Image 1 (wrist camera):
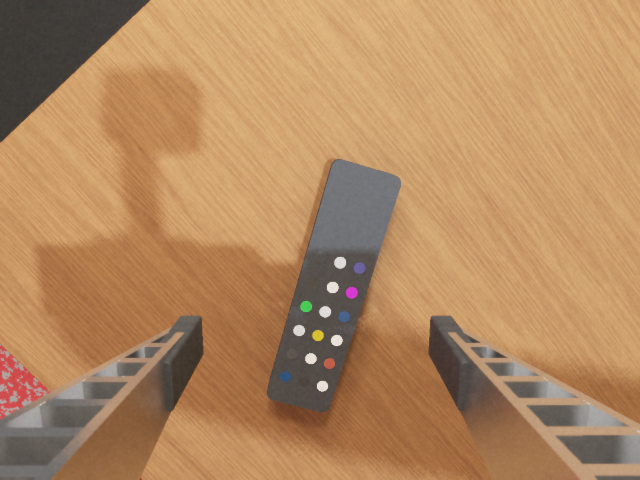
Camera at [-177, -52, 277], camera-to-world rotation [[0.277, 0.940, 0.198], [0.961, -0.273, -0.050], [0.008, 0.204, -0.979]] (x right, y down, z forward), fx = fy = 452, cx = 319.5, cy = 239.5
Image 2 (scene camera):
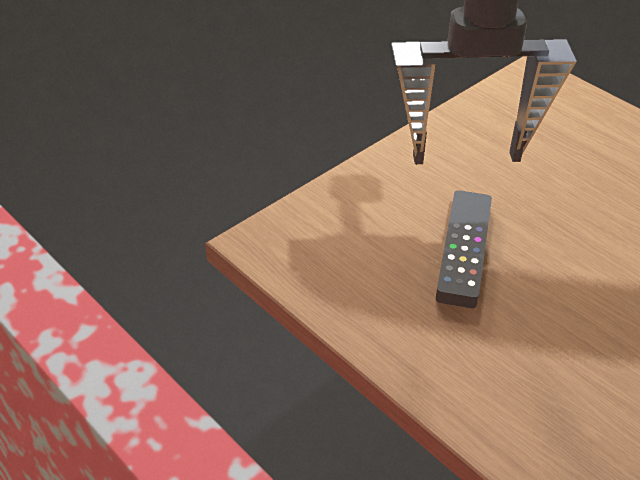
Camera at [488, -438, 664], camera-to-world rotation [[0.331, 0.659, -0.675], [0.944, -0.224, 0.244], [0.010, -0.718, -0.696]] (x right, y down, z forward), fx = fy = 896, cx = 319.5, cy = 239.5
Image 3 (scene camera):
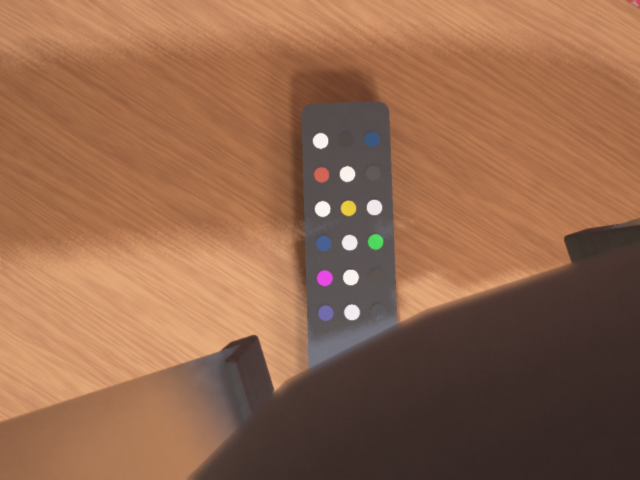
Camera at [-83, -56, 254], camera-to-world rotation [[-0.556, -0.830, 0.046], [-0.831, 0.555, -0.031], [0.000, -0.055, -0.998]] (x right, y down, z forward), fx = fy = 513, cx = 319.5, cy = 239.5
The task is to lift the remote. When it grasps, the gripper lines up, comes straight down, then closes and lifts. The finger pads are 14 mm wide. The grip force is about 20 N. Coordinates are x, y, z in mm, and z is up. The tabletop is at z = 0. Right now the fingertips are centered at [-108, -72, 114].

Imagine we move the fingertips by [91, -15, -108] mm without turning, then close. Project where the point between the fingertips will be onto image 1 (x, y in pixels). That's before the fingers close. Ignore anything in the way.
[332, 397]

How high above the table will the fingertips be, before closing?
5 mm

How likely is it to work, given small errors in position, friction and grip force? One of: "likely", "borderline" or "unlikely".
borderline

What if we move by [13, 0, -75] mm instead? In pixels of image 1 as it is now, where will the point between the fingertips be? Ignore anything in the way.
[323, 301]

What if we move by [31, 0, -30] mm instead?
[334, 368]
